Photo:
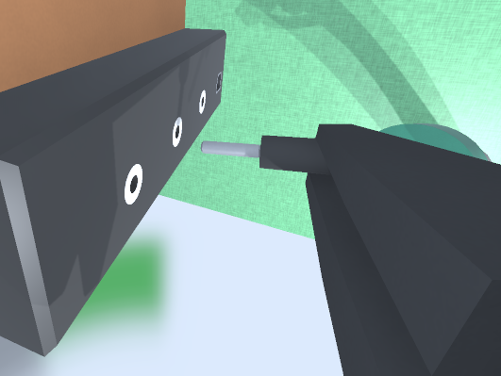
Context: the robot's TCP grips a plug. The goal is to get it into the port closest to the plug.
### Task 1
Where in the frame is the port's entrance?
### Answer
[177, 132]
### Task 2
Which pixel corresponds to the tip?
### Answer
[201, 146]
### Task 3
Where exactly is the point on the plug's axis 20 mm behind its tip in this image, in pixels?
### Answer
[268, 152]
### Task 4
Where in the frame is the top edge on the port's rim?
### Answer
[178, 125]
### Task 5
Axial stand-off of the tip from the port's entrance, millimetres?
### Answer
8.7 mm
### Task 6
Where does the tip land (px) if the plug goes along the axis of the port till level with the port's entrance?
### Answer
[175, 142]
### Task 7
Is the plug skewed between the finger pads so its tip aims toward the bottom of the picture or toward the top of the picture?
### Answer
down
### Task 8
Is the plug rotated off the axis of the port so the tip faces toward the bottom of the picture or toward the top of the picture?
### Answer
down
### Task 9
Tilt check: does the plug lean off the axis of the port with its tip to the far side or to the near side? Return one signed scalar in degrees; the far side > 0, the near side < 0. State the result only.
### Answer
2
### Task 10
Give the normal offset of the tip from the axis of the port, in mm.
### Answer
3.4
